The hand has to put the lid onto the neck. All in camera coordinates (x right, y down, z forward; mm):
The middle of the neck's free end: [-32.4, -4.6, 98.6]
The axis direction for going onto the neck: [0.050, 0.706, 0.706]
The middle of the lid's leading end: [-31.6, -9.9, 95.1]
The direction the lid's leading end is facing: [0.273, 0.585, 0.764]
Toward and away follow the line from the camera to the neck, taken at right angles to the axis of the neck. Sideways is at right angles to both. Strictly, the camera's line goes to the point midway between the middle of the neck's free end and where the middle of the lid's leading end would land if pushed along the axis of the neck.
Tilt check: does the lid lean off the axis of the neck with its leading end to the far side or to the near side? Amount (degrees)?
far side, 1°
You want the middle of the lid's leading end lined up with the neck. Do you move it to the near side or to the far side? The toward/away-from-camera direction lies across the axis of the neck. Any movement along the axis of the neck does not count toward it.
near side
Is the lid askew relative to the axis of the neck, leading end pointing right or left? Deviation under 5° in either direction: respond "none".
right
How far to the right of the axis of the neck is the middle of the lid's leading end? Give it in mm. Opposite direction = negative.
1.5
